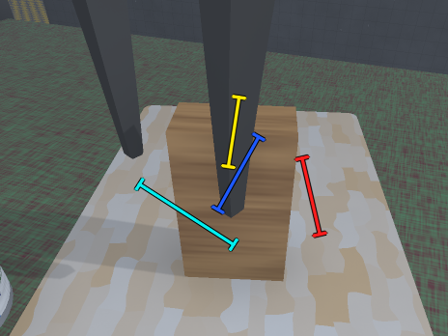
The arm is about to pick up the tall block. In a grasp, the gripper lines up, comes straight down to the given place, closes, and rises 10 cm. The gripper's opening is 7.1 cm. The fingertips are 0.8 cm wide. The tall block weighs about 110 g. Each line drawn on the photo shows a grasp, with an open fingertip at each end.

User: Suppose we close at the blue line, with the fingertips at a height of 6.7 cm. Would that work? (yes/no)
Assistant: yes
